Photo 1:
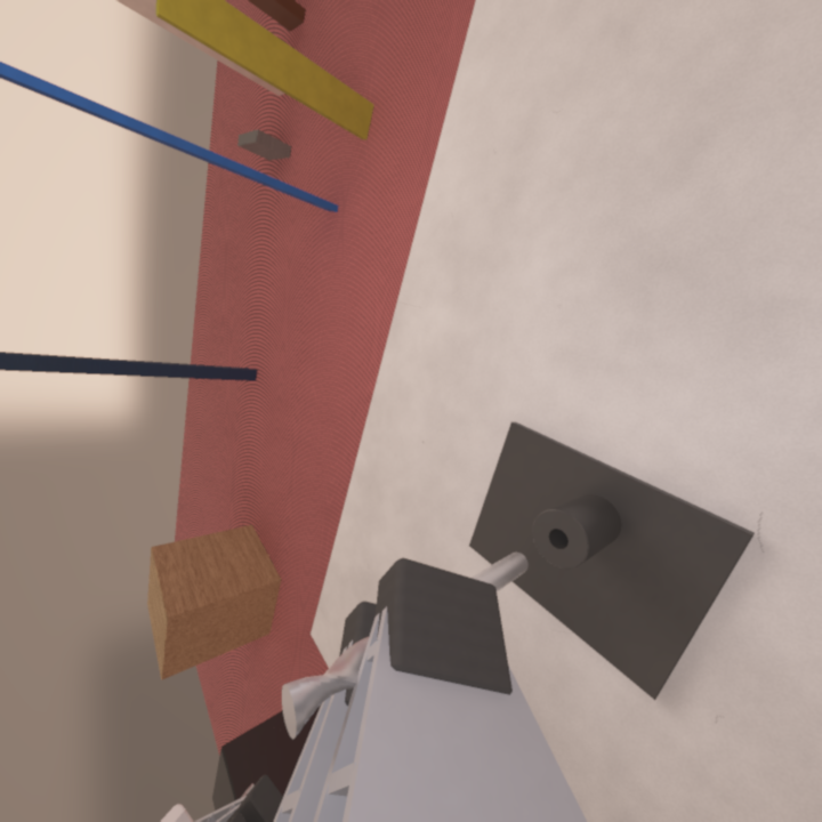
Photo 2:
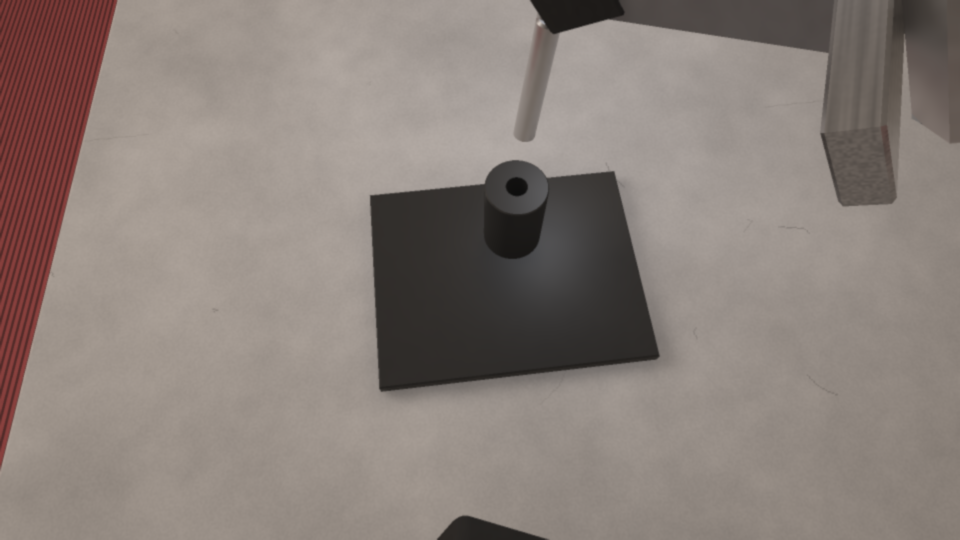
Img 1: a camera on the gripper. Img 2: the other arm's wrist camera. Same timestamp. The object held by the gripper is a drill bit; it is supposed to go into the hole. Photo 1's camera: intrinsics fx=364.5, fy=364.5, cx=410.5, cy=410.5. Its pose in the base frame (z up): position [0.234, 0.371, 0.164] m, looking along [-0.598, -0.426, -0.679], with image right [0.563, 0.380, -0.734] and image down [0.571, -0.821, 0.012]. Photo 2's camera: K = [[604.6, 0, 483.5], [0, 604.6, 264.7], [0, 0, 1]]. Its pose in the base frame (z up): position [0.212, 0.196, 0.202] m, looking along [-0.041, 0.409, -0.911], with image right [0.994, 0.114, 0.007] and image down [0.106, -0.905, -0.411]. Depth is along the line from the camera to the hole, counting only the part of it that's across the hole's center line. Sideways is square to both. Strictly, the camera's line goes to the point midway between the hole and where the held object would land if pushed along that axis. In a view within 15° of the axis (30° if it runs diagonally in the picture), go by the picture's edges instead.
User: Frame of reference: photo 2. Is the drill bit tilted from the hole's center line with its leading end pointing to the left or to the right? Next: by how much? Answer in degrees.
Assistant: left, 5°

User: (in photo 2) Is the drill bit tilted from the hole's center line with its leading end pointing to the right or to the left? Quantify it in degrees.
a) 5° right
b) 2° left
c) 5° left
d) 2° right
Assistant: c

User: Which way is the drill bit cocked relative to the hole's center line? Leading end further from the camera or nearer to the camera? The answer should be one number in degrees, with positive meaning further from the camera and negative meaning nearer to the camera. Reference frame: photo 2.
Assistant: -10

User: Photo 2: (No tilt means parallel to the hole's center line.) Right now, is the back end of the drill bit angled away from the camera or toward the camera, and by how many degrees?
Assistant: Away from the camera, 10 degrees

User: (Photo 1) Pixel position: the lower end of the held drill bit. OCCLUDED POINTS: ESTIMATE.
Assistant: [518, 562]

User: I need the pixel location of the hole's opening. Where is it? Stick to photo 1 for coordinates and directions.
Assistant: [558, 539]

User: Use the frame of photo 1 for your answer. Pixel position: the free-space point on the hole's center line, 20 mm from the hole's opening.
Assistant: [529, 554]

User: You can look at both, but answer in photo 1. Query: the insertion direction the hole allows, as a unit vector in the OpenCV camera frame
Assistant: [0.73, -0.01, 0.68]

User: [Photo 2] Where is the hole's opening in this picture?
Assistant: [516, 186]

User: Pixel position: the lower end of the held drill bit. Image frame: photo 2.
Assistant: [523, 135]

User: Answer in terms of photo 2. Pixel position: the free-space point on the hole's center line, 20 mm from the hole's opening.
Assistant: [520, 149]

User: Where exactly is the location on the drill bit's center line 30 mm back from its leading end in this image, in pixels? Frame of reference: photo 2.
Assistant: [544, 42]

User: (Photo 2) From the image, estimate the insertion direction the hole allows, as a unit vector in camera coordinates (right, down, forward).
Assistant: [-0.01, 0.41, 0.91]

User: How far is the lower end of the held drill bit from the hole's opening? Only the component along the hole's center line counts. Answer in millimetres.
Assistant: 27 mm

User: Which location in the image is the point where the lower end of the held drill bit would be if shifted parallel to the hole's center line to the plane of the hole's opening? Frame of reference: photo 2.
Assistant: [518, 187]

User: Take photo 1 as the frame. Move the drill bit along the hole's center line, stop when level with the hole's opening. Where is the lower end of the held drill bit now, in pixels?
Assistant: [559, 540]

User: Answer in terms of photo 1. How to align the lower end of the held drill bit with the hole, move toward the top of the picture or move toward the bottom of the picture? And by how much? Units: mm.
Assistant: 0 mm

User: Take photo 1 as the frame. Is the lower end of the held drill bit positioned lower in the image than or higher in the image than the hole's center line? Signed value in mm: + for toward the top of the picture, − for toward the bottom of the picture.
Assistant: 0
